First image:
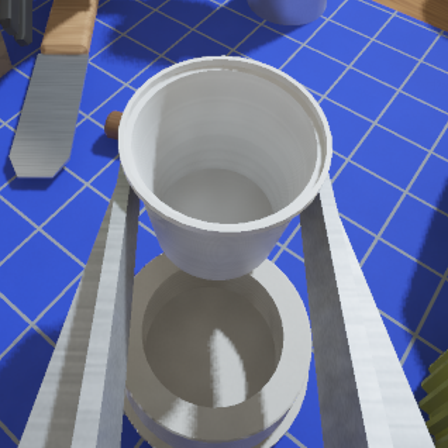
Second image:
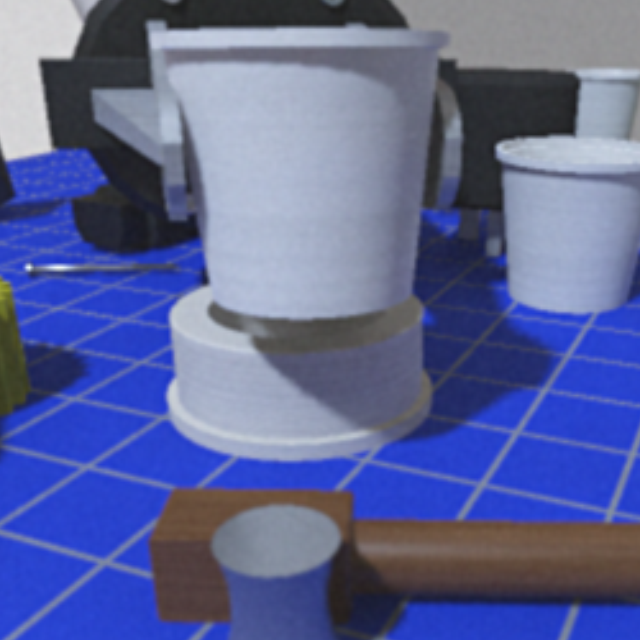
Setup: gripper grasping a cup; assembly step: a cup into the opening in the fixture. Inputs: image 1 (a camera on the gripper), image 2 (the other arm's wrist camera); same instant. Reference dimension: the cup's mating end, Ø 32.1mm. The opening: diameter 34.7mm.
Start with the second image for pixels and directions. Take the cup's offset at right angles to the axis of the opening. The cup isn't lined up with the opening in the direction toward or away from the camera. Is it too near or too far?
Too near
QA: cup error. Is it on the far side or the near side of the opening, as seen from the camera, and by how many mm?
Near side, 24.0 mm
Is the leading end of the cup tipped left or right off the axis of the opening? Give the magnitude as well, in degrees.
Right, 0.5 degrees
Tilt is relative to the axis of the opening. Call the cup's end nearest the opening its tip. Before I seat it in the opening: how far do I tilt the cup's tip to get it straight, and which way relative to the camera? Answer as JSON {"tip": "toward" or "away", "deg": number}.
{"tip": "away", "deg": 3.5}
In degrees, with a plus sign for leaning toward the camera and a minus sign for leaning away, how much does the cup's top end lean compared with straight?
-3.5°
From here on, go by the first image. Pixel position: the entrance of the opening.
(212, 329)
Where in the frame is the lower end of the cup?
(216, 219)
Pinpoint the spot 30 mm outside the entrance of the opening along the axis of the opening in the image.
(218, 275)
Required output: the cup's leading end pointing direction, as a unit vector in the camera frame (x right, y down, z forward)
[0.00, 0.61, 0.79]
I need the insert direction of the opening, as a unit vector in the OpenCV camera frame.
[0.00, 0.66, 0.75]
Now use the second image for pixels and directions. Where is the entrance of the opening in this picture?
(298, 306)
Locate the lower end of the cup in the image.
(313, 291)
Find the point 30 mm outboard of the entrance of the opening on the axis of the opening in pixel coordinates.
(291, 145)
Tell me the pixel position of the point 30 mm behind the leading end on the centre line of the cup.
(305, 96)
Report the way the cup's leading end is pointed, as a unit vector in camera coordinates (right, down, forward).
[0.01, 0.93, 0.37]
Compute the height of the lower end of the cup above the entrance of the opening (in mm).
10.5 mm
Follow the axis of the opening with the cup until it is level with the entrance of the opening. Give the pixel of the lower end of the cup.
(315, 351)
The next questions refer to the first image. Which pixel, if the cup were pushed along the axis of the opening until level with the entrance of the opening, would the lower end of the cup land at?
(214, 239)
